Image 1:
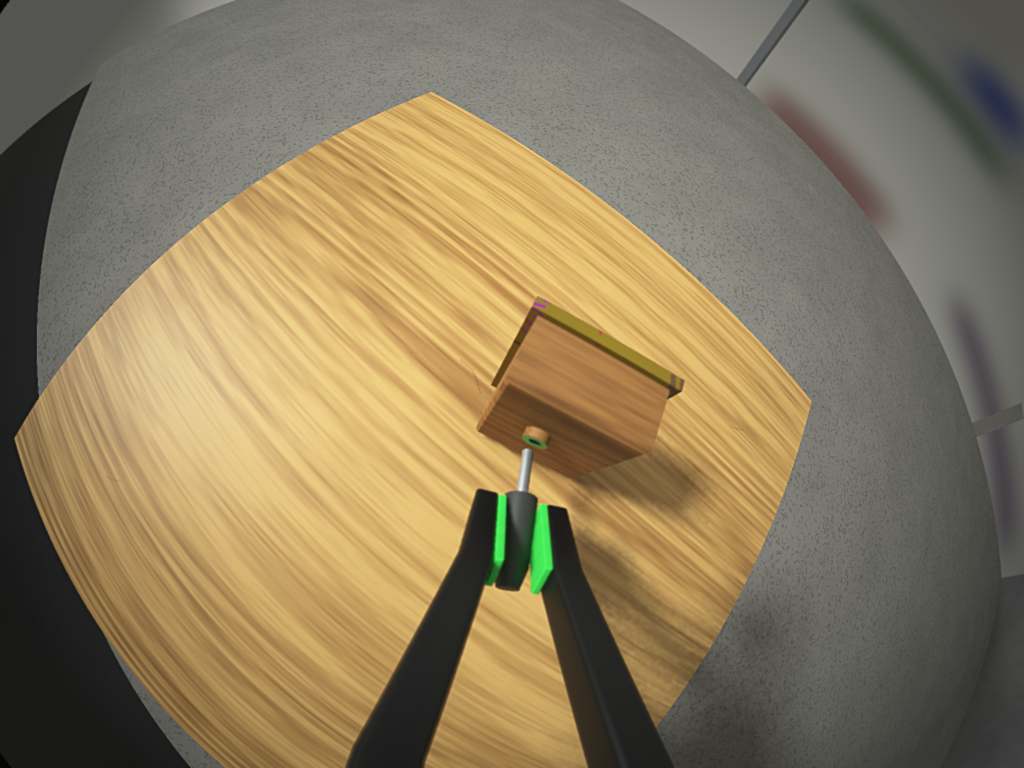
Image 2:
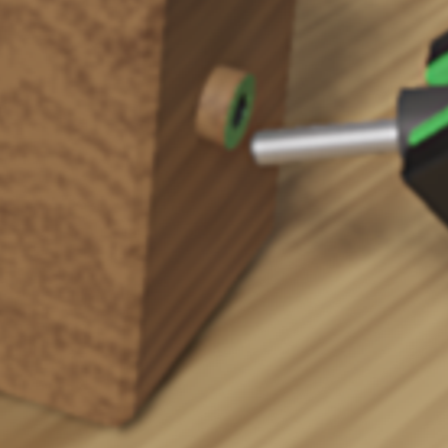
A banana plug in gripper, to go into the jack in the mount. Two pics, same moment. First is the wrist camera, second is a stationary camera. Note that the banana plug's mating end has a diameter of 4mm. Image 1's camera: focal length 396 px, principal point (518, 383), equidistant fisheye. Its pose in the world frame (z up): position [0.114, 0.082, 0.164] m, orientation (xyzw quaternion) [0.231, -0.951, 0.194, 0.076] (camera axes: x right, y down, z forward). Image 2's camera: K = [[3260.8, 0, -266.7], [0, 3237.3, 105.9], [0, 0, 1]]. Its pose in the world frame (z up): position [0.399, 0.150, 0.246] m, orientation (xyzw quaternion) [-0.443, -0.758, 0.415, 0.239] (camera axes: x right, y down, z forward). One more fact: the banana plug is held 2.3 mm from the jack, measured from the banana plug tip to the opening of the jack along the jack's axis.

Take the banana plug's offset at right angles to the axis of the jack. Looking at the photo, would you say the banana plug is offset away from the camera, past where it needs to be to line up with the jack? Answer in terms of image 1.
Yes
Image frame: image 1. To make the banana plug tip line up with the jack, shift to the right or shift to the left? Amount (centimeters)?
0.08 cm right
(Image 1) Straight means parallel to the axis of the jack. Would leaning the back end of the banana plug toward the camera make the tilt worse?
Yes
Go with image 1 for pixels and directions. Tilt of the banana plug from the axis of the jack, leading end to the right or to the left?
Left
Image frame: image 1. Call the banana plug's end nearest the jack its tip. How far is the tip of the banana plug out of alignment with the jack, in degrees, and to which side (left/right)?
14 degrees, left
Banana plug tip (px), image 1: (528, 450)
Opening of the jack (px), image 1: (534, 442)
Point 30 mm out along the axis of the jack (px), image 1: (496, 523)
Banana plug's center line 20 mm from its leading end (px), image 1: (520, 503)
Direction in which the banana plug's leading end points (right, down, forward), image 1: [0.14, -0.76, 0.64]
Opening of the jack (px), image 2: (239, 111)
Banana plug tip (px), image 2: (254, 149)
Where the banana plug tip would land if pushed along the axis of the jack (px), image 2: (236, 143)
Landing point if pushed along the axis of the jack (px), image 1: (530, 444)
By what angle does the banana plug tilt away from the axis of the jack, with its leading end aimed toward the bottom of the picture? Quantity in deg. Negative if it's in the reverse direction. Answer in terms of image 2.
+21
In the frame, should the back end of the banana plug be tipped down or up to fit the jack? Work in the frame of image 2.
down
